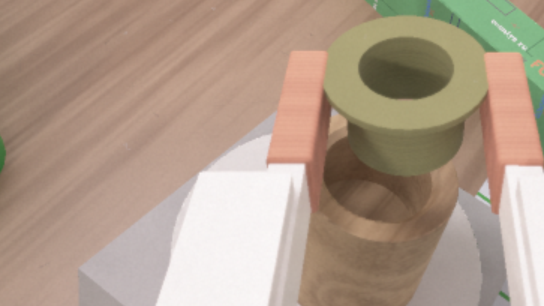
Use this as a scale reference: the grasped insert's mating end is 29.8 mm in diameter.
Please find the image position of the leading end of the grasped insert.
[405, 129]

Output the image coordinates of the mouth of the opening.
[379, 169]

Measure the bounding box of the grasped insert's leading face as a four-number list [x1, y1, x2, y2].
[347, 90, 463, 175]

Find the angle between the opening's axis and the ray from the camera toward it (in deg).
43

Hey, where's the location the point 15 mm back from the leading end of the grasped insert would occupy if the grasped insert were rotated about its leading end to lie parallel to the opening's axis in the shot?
[420, 86]

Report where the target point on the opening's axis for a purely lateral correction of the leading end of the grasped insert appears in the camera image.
[393, 129]

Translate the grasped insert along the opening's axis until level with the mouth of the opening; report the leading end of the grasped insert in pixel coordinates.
[391, 168]

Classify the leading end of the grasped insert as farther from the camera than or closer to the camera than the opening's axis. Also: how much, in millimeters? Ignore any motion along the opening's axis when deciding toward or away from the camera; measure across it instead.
1.6 mm farther

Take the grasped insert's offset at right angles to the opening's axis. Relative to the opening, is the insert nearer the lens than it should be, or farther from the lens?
Farther

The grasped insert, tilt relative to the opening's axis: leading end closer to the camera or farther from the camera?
Farther

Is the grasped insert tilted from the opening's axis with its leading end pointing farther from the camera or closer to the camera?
Farther

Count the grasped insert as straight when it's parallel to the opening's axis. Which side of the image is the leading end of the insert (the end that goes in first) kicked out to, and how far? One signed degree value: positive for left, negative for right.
-13°

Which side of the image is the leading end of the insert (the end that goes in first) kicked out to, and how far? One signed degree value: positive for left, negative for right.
-13°
